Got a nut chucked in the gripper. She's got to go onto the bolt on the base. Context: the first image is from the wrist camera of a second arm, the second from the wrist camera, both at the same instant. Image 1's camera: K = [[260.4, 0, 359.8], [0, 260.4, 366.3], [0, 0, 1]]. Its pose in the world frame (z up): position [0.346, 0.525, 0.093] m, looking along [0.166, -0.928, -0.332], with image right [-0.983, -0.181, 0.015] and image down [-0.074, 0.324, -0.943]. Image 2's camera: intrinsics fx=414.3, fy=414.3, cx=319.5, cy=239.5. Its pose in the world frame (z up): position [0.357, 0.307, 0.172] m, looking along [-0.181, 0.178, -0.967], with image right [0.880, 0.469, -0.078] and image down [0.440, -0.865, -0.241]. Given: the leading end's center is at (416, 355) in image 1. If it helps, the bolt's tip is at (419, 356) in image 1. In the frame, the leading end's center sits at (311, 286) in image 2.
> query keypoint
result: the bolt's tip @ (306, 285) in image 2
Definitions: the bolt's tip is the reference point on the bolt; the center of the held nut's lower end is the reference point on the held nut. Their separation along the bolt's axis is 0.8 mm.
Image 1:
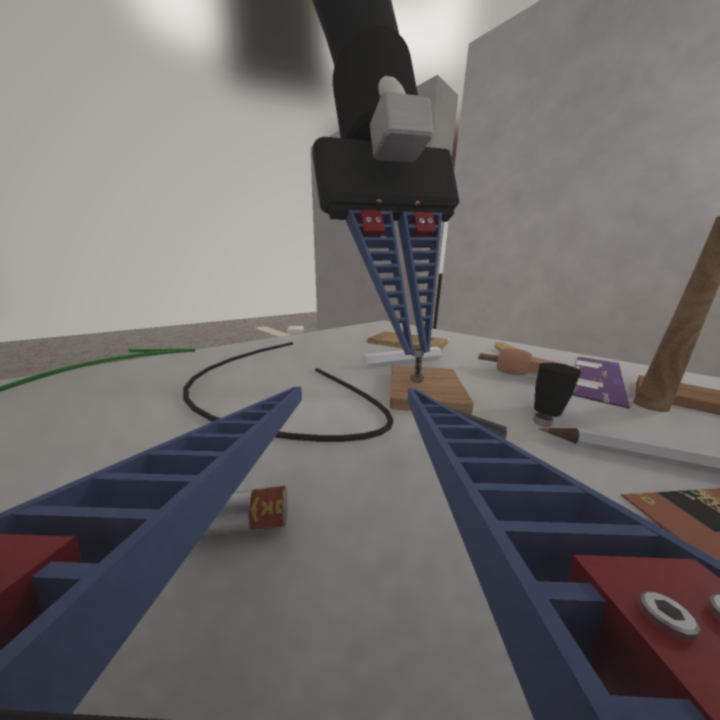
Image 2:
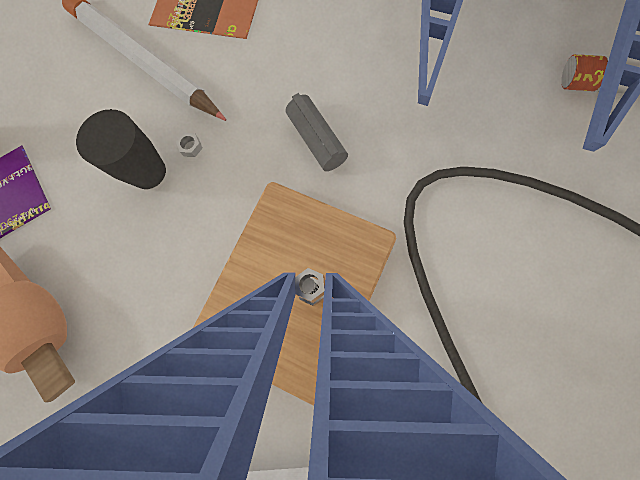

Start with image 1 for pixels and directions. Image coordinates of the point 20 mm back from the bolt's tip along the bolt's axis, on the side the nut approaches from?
(421, 332)

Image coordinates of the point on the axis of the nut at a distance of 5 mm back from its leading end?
(417, 349)

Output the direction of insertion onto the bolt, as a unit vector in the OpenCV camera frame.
[-0.02, 0.94, 0.33]

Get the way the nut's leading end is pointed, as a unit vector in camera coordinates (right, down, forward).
[-0.09, 0.94, 0.34]

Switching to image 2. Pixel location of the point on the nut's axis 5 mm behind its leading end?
(309, 284)

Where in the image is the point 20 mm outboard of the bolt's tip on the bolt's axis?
(299, 275)

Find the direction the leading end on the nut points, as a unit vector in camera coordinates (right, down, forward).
[0.14, 0.27, 0.95]

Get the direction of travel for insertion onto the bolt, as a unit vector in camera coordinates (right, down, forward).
[0.08, 0.24, 0.97]

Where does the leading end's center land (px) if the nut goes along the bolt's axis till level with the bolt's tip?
(312, 287)

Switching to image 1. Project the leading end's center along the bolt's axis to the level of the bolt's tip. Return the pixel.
(416, 356)

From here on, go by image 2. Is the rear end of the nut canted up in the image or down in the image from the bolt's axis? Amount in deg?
Up, 2 degrees

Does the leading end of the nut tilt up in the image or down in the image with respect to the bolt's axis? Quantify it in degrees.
Down, 2 degrees
